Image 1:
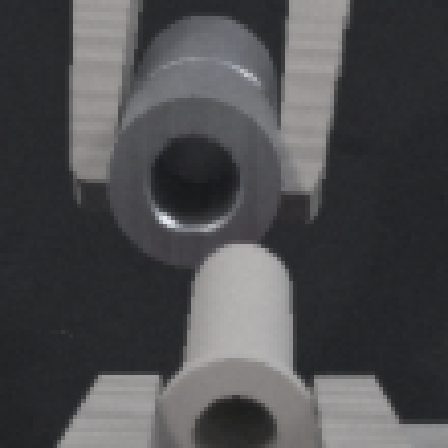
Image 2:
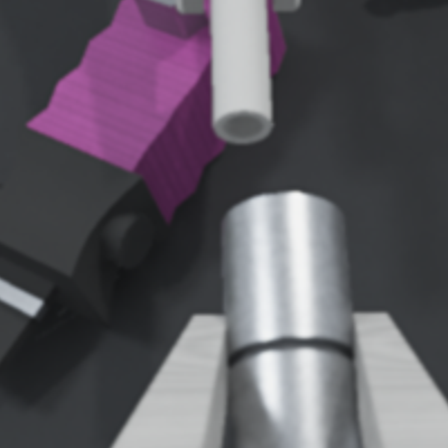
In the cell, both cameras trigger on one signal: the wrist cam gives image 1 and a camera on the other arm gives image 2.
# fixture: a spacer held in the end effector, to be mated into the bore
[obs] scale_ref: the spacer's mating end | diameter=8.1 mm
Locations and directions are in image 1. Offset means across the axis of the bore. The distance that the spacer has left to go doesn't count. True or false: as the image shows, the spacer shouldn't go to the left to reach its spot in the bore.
False
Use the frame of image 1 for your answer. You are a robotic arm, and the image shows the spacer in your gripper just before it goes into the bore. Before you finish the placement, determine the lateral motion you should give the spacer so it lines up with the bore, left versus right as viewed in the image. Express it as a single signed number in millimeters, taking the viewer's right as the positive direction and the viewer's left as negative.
-4.5 mm
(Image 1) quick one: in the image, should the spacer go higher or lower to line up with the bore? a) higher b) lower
a
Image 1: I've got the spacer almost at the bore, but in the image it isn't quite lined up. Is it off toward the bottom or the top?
bottom
